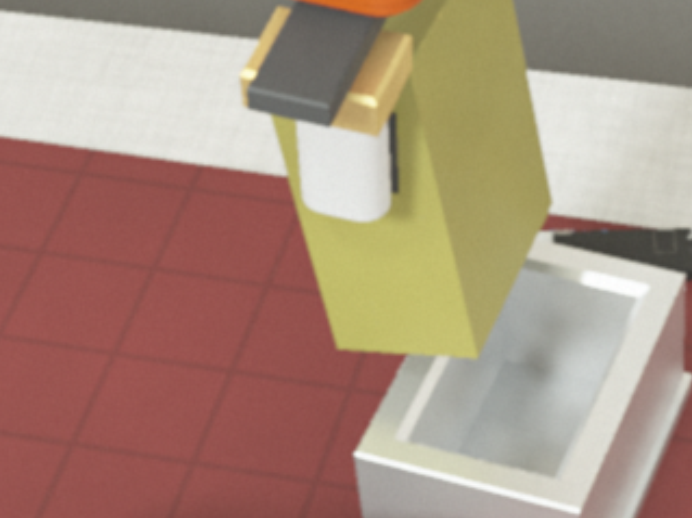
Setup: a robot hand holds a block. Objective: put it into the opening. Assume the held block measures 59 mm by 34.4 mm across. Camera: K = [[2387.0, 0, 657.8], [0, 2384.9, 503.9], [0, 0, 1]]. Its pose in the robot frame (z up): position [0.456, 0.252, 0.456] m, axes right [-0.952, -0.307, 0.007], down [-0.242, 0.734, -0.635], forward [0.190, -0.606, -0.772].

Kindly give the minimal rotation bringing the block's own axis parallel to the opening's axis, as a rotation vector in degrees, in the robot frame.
[-5, -10, 0]
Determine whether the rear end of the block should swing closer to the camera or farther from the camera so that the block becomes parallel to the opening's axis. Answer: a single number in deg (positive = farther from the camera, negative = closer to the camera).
-8
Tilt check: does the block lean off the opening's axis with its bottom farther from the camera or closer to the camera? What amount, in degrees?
closer, 8 deg
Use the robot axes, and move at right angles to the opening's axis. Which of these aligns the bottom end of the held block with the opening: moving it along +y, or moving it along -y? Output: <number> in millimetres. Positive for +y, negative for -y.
+10.2
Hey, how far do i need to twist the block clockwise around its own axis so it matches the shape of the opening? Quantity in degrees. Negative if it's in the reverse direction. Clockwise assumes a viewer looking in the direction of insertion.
+3
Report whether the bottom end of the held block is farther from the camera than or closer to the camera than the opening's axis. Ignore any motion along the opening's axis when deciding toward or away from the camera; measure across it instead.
farther
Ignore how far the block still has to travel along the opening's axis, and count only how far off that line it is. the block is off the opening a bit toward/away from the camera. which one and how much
away, 18.2 mm
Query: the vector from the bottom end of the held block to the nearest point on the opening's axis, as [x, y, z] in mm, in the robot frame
[-22.4, 10.2, 0.0]
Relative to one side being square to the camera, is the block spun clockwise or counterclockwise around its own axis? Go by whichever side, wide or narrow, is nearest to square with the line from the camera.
clockwise
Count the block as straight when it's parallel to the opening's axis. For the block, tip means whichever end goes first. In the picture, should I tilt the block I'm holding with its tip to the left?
Yes
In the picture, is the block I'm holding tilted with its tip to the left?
No
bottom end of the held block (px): (448, 275)
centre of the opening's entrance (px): (525, 360)
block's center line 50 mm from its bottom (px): (405, 97)
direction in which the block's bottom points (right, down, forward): [0.13, 0.73, 0.68]
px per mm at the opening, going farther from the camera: 3.1
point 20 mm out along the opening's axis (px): (522, 301)
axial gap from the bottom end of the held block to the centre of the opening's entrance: 11.6 mm
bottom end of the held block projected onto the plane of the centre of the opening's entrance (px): (451, 309)
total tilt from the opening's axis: 11 deg
